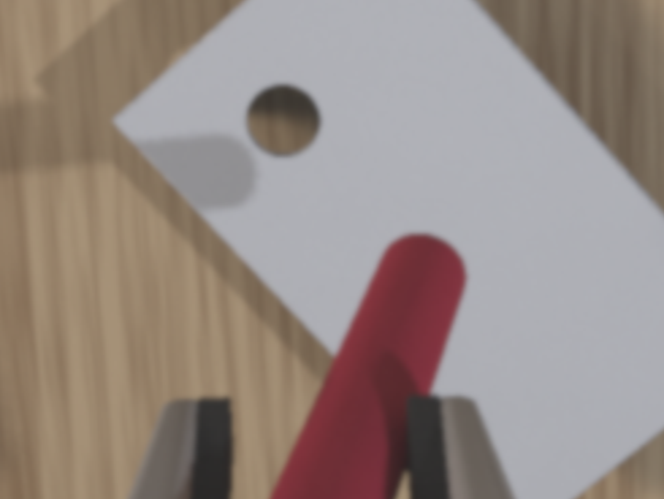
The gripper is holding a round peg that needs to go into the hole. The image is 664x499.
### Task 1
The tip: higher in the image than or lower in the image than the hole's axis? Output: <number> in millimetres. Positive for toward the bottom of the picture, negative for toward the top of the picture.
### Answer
6.6

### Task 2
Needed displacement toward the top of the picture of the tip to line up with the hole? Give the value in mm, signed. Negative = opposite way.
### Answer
6.6

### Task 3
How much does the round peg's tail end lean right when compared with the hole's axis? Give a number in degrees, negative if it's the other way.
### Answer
-11.3

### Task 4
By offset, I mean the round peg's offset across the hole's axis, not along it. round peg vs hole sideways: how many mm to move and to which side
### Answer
15.0 mm, left

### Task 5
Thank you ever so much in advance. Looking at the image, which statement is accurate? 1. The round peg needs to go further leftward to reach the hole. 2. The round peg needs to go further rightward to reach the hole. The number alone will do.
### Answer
1

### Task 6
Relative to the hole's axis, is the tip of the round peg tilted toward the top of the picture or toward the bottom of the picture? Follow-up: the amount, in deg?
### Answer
Up, 6.4°

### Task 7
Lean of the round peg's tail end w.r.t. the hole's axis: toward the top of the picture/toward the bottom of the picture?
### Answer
Down

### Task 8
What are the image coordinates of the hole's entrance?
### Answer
(283, 121)

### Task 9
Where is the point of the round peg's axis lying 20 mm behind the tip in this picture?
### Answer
(381, 377)

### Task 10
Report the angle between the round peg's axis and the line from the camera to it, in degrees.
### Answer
27.2°

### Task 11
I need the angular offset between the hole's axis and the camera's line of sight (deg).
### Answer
14.0°

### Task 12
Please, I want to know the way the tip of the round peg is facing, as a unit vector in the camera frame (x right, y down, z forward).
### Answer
[0.23, -0.32, 0.92]

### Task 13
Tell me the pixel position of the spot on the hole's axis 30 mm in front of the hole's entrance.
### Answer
(263, 196)

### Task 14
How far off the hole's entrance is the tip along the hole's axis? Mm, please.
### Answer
Can't tell exactly from nearly end-on: roughly 16 to 34 mm. A side view would help.

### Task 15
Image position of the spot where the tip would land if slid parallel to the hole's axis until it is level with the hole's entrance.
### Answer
(415, 179)

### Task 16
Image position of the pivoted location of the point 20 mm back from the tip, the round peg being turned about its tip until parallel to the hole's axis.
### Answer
(430, 355)

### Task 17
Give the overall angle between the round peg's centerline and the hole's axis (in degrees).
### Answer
13.0°
